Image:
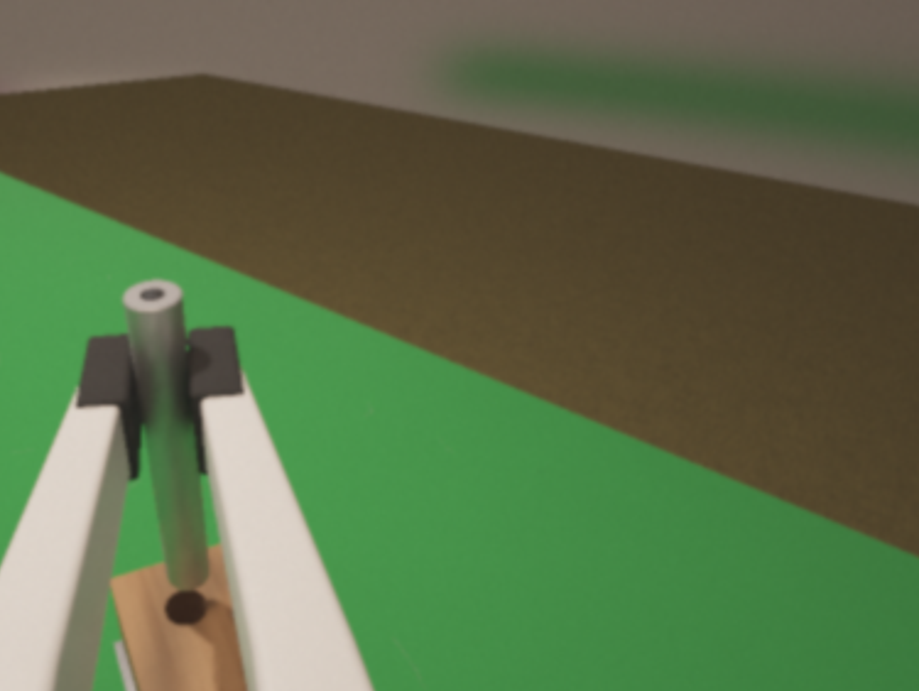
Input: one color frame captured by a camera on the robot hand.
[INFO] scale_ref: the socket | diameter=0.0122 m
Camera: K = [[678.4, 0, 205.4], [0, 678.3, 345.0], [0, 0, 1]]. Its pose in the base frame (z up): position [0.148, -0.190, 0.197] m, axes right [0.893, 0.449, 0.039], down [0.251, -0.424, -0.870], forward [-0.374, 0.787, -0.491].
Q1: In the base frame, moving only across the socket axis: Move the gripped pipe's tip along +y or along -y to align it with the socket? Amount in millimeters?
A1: 0.8 mm -y
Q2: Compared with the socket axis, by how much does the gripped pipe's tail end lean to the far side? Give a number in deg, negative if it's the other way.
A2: -3
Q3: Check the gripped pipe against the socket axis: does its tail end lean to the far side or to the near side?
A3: near side
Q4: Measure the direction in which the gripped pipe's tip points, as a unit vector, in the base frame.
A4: [0.06, 0.12, -0.99]
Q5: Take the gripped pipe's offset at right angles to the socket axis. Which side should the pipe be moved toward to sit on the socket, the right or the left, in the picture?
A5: left
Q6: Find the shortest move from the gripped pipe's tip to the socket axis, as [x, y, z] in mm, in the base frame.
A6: [-1.4, -0.8, -0.2]
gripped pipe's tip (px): (188, 571)
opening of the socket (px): (186, 607)
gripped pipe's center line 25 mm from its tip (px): (179, 506)
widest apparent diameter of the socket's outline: 44 px
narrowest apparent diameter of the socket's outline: 37 px
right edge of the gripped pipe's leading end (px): (209, 568)
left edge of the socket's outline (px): (164, 610)
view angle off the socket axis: 38°
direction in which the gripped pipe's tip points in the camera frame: [0.07, 0.83, 0.56]
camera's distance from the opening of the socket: 20.2 cm
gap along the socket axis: 14.3 mm
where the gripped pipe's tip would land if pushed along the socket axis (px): (192, 606)
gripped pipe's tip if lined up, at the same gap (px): (182, 572)
